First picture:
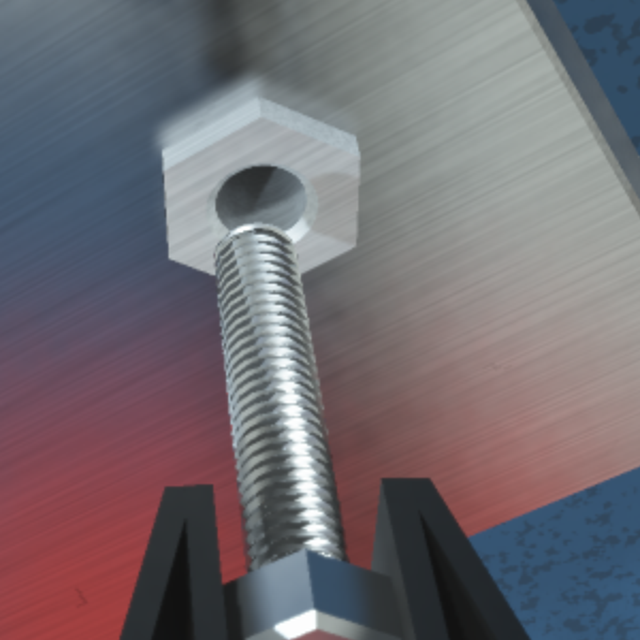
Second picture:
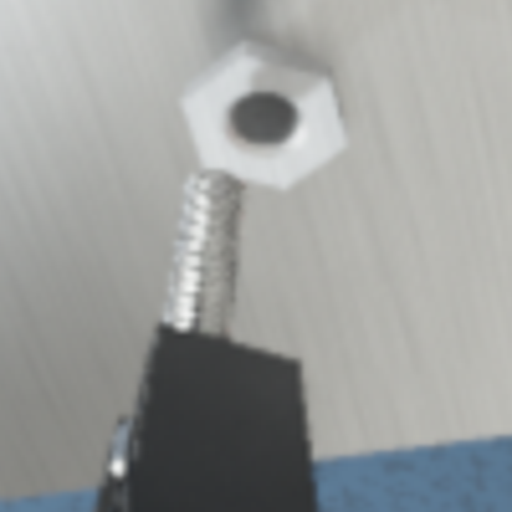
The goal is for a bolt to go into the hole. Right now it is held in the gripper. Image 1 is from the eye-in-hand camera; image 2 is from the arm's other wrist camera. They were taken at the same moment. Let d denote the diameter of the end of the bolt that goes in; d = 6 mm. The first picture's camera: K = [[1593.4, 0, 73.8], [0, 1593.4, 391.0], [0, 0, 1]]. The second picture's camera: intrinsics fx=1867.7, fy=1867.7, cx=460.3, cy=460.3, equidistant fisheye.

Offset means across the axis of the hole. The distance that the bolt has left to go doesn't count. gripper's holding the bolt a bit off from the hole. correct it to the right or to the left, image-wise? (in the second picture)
to the right
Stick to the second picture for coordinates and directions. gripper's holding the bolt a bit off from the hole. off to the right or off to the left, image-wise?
to the left
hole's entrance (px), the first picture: (261, 209)
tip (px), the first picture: (254, 254)
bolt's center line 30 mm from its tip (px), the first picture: (298, 576)
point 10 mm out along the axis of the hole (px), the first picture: (273, 293)
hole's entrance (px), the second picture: (265, 124)
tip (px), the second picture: (217, 190)
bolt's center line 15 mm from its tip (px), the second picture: (201, 297)
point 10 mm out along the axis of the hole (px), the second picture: (259, 189)
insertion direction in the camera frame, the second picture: [-0.02, -0.75, 0.66]
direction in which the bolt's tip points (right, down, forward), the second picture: [0.00, -0.74, 0.67]
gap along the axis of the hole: 1.01 cm
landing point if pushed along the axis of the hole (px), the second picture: (225, 124)
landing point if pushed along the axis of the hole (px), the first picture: (244, 170)
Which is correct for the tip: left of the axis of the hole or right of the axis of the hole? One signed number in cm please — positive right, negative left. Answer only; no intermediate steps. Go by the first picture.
-0.09
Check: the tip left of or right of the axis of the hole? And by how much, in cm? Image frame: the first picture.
left, 0.09 cm
